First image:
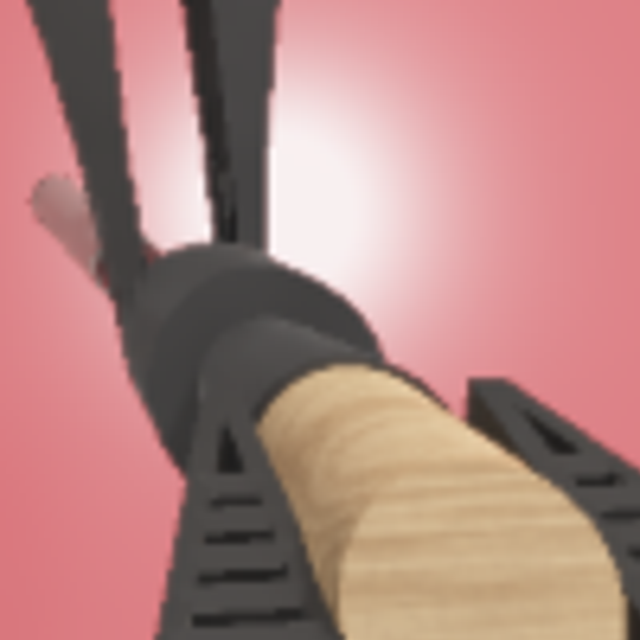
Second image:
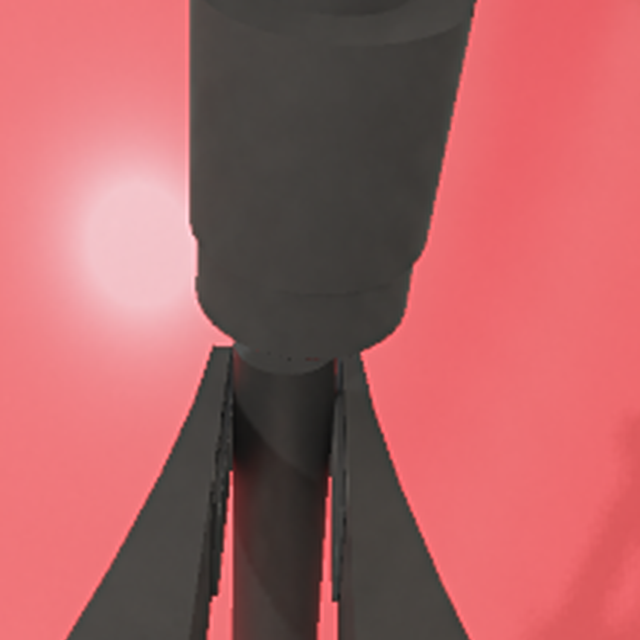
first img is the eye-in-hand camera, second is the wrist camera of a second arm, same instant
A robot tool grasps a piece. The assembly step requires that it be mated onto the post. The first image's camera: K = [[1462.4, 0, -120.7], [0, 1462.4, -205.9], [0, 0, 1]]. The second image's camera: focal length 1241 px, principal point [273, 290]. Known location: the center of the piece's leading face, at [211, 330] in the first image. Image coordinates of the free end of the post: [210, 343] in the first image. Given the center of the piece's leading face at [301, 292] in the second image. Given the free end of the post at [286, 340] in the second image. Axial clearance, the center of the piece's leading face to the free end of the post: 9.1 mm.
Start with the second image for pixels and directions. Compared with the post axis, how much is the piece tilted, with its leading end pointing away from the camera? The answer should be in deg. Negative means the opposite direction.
1
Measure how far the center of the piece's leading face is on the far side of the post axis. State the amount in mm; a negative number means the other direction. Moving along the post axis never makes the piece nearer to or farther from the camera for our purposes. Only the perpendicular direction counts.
-3.5
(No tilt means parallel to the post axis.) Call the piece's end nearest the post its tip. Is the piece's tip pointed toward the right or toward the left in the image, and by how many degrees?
Toward the left, 3°
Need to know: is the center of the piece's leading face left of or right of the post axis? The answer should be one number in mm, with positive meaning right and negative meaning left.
1.4
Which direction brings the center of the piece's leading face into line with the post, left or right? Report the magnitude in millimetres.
1.4 mm left
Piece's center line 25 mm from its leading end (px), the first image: [251, 372]
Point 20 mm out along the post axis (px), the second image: [292, 183]
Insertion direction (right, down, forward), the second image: [-0.02, 0.81, 0.59]
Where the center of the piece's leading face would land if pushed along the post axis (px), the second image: [298, 361]
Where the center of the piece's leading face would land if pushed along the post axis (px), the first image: [195, 317]
